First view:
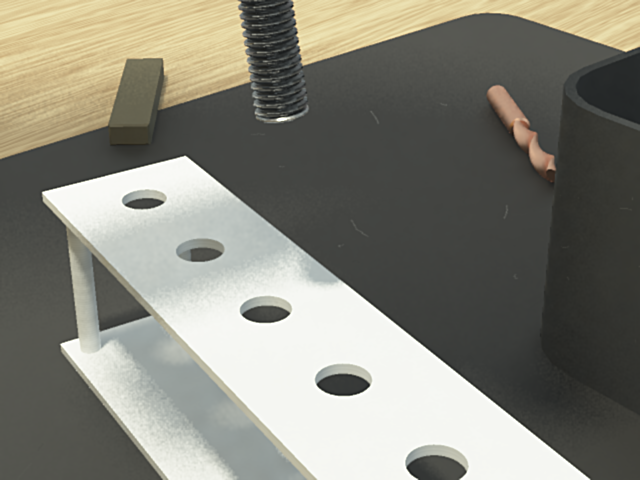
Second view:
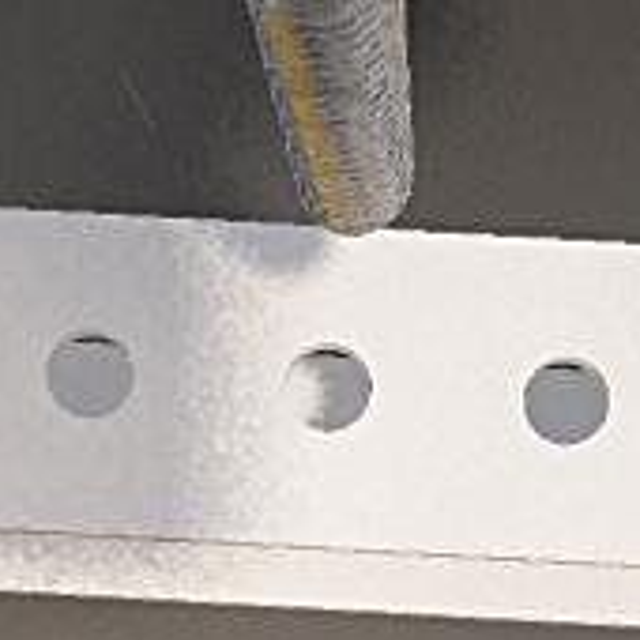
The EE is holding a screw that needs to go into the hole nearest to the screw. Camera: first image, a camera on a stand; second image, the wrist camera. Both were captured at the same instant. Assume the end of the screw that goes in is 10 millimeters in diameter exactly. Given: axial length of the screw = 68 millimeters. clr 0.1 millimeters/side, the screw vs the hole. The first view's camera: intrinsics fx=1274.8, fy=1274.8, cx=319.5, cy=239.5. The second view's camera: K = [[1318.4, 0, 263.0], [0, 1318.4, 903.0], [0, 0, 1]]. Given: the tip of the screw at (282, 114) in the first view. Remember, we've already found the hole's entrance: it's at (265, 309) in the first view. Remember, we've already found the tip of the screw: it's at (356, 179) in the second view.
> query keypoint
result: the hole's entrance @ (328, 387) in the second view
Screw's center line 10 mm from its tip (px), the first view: (274, 60)
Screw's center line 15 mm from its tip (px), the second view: (342, 94)
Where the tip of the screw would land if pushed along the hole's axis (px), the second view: (333, 349)
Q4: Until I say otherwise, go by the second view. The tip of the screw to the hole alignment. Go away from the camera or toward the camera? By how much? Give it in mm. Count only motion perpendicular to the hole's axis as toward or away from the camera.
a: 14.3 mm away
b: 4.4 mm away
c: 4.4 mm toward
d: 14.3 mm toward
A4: c
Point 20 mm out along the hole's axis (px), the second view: (337, 321)
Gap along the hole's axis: 39.8 mm
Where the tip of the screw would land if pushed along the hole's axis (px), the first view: (286, 303)
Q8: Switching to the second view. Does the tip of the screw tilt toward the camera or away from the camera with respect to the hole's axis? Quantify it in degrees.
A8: 4.7 deg away
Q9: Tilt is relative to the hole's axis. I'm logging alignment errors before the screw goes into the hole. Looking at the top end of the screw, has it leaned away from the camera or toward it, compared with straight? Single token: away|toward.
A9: toward
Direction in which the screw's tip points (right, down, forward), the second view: [0.14, -0.12, 0.98]
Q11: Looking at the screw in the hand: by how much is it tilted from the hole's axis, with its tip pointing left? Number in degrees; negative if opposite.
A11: -7.3
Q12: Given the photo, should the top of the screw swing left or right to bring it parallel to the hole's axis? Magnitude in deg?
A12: 7.3 deg right
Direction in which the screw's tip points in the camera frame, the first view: [0.13, 0.90, 0.41]
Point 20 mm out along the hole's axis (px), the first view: (263, 217)
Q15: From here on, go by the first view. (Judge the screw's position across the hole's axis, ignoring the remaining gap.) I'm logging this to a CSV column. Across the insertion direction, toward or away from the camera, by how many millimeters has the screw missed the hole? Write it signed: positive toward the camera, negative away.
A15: -1.9
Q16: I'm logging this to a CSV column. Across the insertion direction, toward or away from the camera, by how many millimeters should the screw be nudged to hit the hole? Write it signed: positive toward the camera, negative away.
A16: 1.9
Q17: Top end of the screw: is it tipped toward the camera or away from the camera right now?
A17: away
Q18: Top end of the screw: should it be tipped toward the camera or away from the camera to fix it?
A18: toward
